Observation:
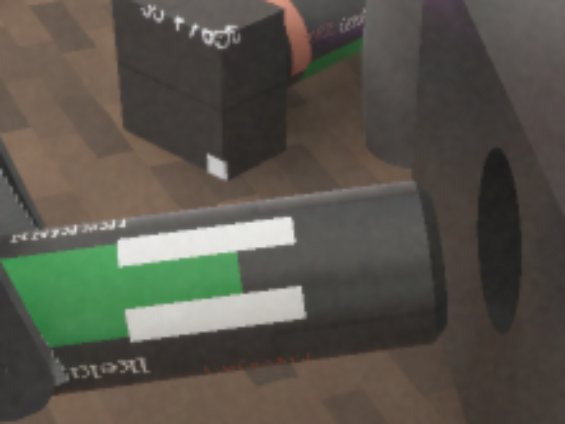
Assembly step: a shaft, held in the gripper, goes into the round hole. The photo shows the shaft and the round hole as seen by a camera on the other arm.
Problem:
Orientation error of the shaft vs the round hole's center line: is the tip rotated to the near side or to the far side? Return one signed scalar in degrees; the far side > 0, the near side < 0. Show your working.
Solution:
If it were straight, the shaft would be seen about 79° from end-on
It's seen about 84° from end-on
Its back end leans 84 - 79 = 5° to the far side, so its tip points to the near side
Answer: -5
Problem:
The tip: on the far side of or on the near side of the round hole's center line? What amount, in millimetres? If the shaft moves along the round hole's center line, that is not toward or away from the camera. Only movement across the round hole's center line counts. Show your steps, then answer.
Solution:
Tip at (436, 261), round hole at (498, 241)
Gap along the axis ≈ 9.6 mm
Pushed straight in, it lands at (501, 257)
Its miss has a component of 3.1 px to the near side
Scale that way ≈ 1.63 px/mm
Offset = 3.1 / 1.63 = 1.9 mm
Answer: near side, 1.9 mm
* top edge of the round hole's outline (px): (494, 147)
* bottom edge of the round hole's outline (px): (501, 334)
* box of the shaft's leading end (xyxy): [426, 193, 447, 328]
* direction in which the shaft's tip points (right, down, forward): [0.99, -0.14, 0.03]
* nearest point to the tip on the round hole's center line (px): (433, 245)
